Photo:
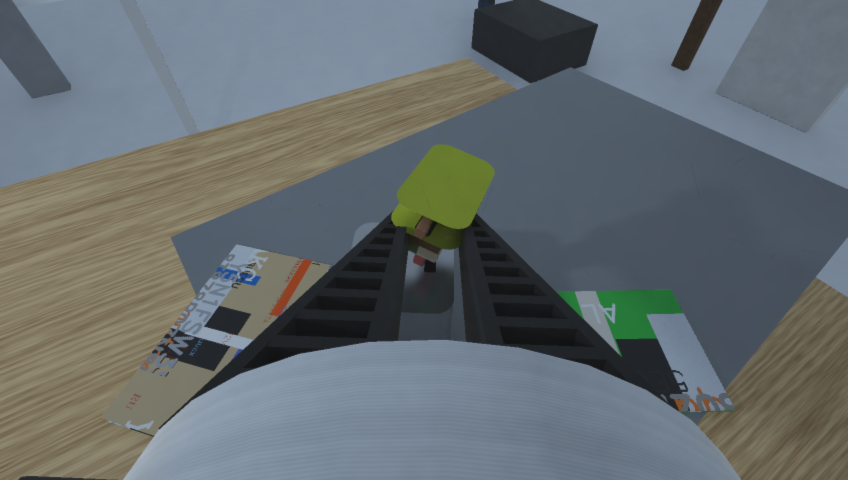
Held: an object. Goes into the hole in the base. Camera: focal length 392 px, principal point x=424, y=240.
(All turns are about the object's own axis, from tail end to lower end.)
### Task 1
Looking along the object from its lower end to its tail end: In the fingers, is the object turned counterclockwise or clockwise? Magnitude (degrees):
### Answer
Counterclockwise, 20°
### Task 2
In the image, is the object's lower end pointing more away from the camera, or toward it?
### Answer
Away
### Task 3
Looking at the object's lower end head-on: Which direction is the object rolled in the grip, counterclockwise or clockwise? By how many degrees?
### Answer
Counterclockwise, 20°
